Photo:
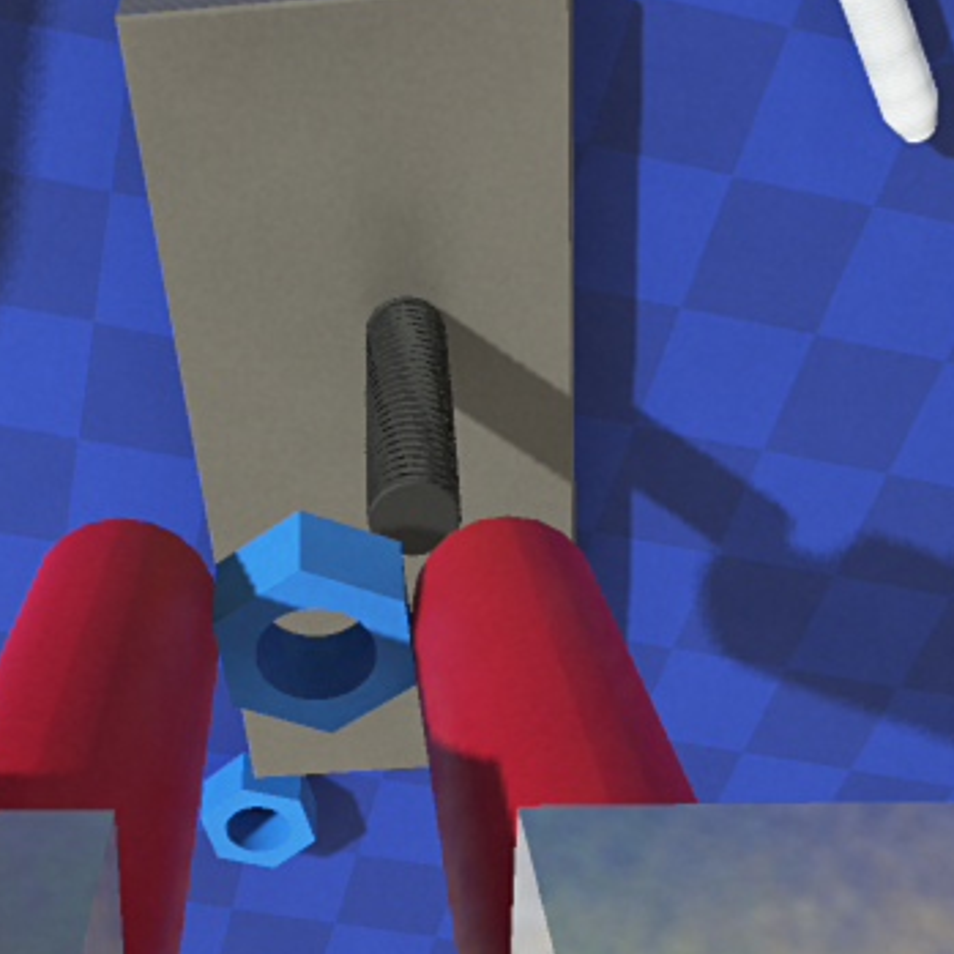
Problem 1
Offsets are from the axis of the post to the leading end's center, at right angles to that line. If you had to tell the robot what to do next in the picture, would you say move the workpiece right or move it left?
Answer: I'd say move it right.
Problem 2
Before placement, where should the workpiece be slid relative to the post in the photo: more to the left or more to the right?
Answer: It should be slid more to the right.
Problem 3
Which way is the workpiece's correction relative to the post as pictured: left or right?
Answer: Right
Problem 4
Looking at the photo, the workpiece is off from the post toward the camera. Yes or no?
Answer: Yes
